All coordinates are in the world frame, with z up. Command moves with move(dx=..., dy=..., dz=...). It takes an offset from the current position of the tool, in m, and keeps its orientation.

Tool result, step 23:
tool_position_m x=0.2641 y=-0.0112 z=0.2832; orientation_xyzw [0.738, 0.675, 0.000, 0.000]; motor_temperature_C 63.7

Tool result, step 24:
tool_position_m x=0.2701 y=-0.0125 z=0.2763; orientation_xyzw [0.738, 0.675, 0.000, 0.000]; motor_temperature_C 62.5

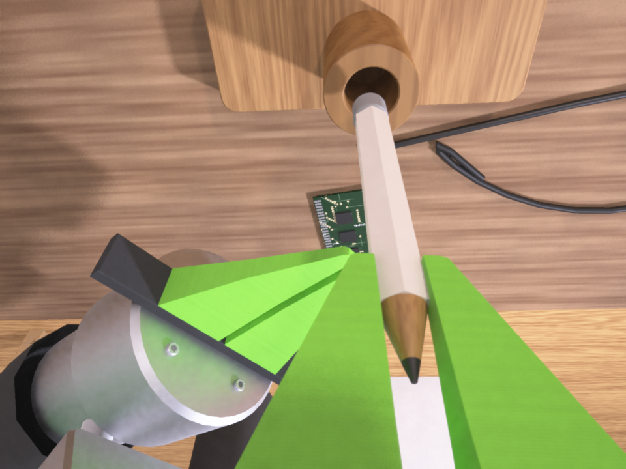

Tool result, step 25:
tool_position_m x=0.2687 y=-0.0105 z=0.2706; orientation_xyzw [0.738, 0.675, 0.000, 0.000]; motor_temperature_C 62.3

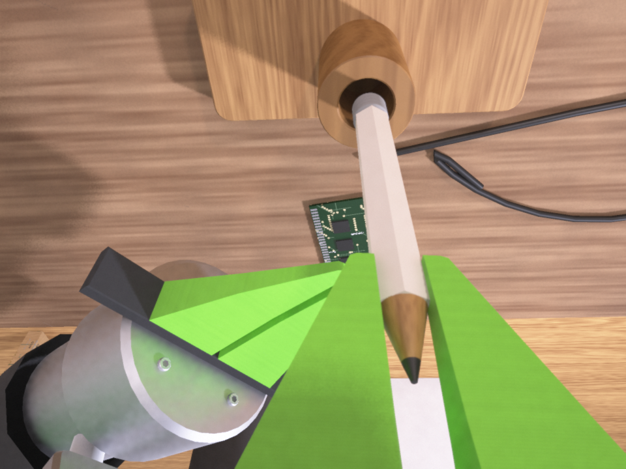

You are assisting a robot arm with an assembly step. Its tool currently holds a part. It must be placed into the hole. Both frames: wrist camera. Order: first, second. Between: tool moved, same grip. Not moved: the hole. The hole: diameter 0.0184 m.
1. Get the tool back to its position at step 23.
move(dx=-0.0046, dy=-0.0007, dz=0.0126)
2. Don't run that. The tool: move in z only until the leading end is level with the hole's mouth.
move(dx=0.0000, dy=0.0000, dz=-0.0015)
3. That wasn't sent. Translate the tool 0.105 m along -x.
move(dx=-0.1050, dy=0.0000, dz=0.0000)
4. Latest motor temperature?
62.3 C
